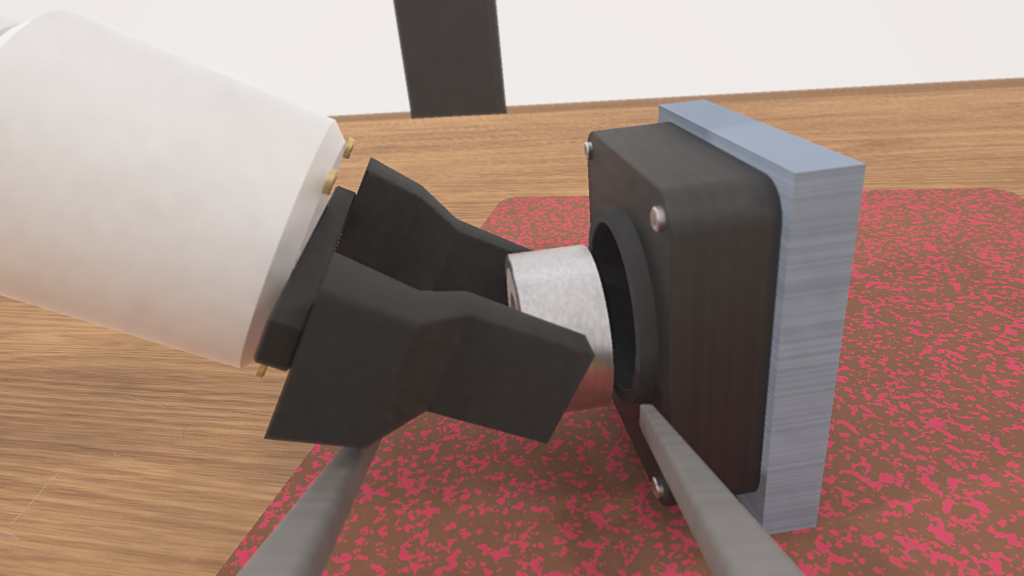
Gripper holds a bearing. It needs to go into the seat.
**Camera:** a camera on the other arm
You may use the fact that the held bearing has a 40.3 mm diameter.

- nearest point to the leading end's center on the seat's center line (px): (591, 308)
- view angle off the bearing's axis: 79°
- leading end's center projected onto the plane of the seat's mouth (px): (610, 322)
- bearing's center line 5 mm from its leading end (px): (572, 328)
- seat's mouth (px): (610, 306)
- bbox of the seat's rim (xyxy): [591, 223, 635, 389]
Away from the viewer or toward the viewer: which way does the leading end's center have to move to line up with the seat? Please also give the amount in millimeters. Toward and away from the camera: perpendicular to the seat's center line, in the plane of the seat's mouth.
3.1 mm toward
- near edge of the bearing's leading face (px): (609, 323)
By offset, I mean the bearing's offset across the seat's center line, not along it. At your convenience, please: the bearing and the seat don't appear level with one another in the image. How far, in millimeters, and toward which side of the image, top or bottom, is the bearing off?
Toward the bottom, 4.0 mm
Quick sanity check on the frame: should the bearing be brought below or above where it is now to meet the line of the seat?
Above
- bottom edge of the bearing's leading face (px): (604, 406)
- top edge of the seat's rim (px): (598, 224)
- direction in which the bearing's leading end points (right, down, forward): [0.99, -0.14, 0.07]
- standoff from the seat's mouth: 4.7 mm
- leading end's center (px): (592, 325)
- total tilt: 0°
